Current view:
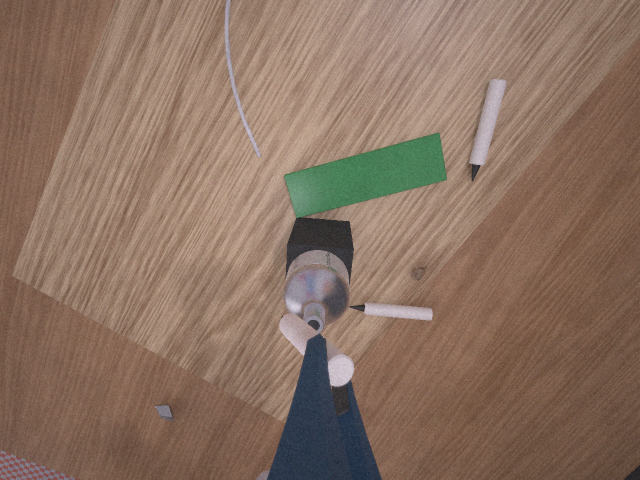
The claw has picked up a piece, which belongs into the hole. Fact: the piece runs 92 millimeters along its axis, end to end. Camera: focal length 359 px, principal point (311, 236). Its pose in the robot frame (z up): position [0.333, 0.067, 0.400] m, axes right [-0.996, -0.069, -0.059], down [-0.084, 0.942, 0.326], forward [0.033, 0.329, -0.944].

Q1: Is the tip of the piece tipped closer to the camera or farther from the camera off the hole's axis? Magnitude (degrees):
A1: 20 degrees farther

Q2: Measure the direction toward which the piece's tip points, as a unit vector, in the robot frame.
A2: [0.38, 0.29, -0.88]

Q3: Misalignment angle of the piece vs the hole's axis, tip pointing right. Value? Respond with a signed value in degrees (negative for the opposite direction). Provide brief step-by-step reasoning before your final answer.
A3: Tip at (282, 317)
50 mm back along its center line: (307, 340)
If it were straight, that would be at (269, 367)
The difference has a component of 32.9 px right
At about 1.86 px/mm, that's 32.9 / 1.86 = 17.7 mm
Its rear end leans asin(17.7 / 50) = 21° that way, so its tip points left
So: -21

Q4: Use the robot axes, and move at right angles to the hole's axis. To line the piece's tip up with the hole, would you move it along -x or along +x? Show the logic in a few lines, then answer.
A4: Move right ≈ 21.4 mm, along [-1.00, 0.09, 0.00]
Move farther from the camera ≈ 2.5 mm, along [0.09, 1.00, 0.00]
x: 21.4 × -1.0 + 2.5 × 0.09 = -21.2 mm
So: -x

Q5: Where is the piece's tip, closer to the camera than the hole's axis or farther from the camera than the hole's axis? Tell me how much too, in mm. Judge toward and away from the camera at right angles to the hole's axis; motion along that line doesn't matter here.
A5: 2.5 mm closer

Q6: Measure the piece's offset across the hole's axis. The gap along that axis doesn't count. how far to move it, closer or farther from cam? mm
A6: farther, 2.5 mm

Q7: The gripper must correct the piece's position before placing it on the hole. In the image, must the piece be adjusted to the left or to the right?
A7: To the right

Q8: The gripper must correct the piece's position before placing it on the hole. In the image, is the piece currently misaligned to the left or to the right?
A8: To the left

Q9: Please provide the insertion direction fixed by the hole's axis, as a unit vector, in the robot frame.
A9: [0.00, 0.00, -1.00]

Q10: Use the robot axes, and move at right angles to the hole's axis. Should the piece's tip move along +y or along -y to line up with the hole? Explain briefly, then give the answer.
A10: Move right ≈ 21.4 mm, along [-1.00, 0.09, 0.00]
Move farther from the camera ≈ 2.5 mm, along [0.09, 1.00, 0.00]
y: 21.4 × 0.09 + 2.5 × 1.0 = 4.4 mm
So: +y

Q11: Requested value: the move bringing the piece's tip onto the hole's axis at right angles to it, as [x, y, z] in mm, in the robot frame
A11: [-21.1, 4.4, 0.0]
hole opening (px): (313, 325)
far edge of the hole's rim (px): (312, 331)
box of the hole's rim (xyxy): [306, 319, 319, 331]
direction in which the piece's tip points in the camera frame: [-0.35, -0.04, 0.94]
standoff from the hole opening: 0.5 mm
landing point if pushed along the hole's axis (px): (282, 317)
